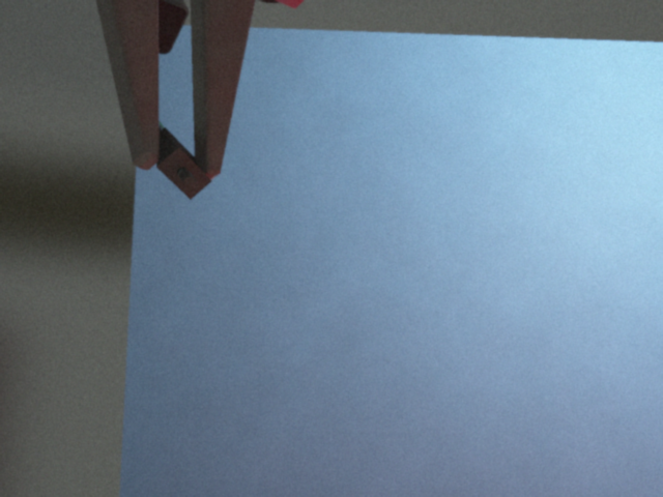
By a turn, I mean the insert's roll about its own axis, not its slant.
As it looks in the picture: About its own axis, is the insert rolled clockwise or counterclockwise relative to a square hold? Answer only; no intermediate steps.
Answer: Clockwise

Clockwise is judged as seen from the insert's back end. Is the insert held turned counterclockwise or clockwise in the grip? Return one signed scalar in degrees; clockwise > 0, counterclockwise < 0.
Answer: -28

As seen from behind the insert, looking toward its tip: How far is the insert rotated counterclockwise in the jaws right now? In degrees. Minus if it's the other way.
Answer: 28

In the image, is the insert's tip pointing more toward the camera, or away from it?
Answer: Toward

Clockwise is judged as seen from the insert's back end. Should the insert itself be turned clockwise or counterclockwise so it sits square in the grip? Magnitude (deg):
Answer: Clockwise, 28°
